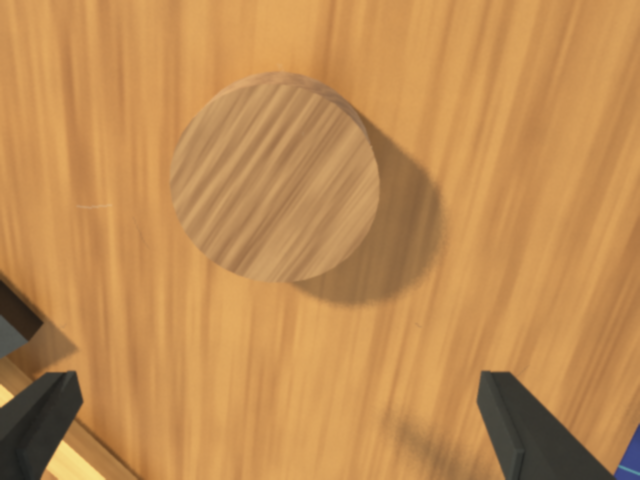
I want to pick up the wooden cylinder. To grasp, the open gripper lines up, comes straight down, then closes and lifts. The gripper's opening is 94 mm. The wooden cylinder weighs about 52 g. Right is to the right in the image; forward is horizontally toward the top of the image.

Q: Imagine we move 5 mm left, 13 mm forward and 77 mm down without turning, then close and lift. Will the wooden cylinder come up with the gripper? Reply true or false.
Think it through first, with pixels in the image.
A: Open fingertips: (145, 212) and (410, 212)
Their height above the table: 8 mm
Way in: clear.
The fingers overlap it by 18 mm from their tips.
Width at the pads: 61 mm
Once gripped, the pads press on it about 20° from head-on.
Weight: about 52 g
Center of mass: (277, 178), 14 mm horizontally from the middle of where it's gripped
The pads can hold that.
Answer: true

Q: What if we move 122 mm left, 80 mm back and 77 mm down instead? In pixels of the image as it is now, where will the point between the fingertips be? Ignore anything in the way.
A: (14, 411)

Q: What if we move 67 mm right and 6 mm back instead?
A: (556, 404)

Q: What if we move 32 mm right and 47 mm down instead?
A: (390, 285)

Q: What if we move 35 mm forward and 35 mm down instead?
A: (284, 193)

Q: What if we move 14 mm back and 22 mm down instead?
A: (286, 372)

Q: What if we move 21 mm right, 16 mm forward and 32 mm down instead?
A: (360, 262)
